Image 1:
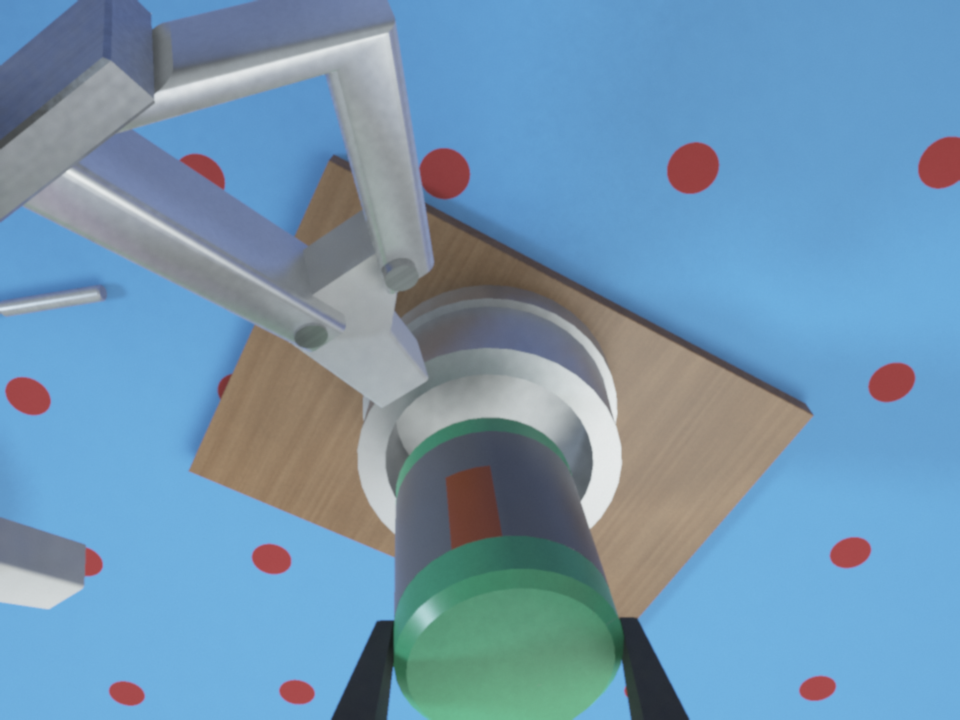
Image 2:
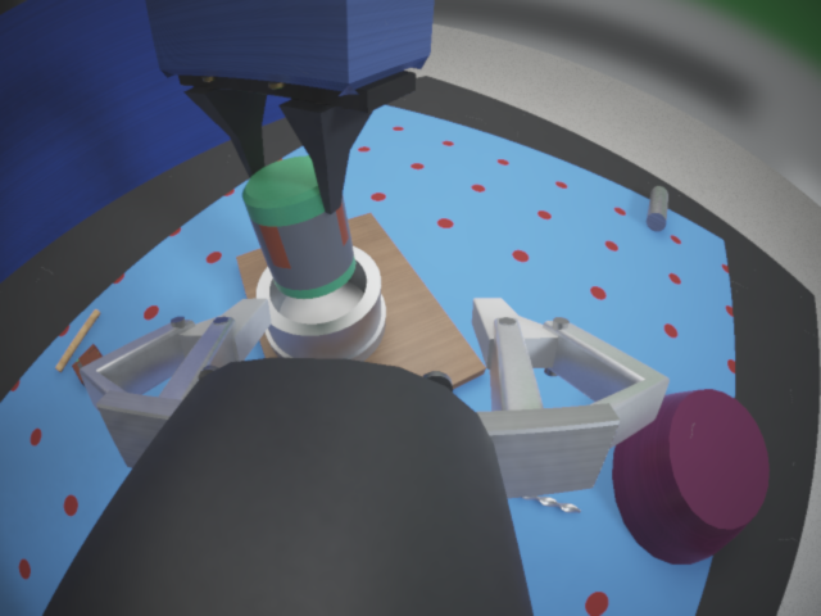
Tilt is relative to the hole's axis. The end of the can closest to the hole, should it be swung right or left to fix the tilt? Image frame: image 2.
It should be swung left.
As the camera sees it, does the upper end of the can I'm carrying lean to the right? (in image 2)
No
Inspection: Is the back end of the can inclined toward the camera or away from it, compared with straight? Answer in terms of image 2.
The back end is inclined 4° away from the camera.
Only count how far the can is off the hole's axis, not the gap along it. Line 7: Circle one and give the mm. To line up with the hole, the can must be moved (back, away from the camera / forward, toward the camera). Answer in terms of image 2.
Back, away from the camera, 1.4 mm
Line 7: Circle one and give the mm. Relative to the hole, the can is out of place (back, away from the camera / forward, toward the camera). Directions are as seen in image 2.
Forward, toward the camera, 1.4 mm
